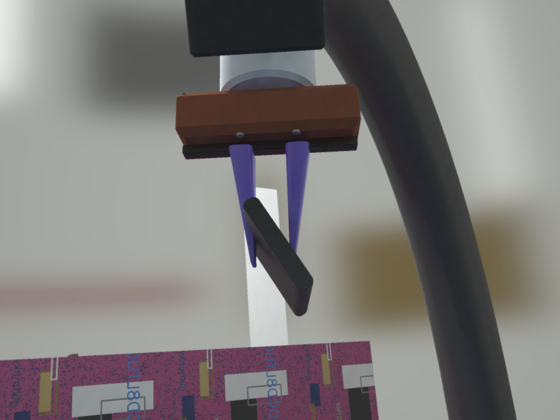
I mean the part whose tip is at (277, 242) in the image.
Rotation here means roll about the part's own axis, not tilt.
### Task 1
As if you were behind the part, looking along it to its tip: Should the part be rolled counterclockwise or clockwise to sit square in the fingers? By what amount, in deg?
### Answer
31.4° counterclockwise

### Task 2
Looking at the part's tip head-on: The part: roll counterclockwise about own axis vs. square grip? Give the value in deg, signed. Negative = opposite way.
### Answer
31.4

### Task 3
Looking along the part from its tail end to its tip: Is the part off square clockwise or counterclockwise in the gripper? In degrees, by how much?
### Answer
31.4° clockwise
